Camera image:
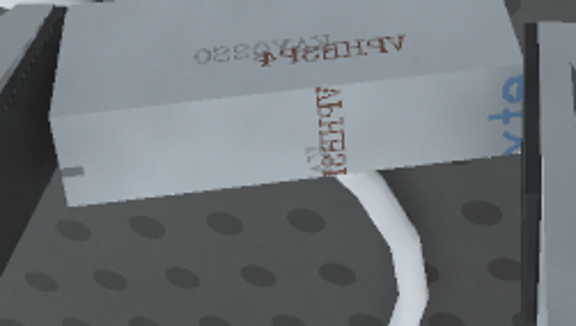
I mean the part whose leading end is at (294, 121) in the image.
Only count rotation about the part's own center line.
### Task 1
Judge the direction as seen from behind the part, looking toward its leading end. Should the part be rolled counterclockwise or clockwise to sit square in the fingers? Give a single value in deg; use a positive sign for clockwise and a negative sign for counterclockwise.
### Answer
13

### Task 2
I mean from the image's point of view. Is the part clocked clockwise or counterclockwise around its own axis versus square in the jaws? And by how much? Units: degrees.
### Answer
13° counterclockwise
